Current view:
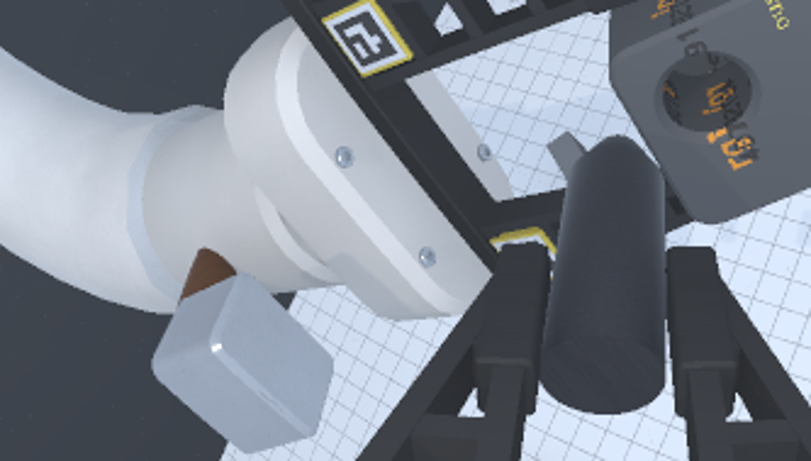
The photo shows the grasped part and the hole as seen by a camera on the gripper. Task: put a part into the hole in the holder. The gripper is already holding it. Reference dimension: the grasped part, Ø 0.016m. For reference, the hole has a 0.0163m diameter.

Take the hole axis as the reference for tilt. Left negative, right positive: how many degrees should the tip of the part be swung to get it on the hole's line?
-2°
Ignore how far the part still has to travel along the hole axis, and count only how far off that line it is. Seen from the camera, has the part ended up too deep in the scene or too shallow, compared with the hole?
Too deep
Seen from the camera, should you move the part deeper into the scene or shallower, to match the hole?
Shallower
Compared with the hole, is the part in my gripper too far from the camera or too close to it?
It's too far from the camera.
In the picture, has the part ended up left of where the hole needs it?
Yes
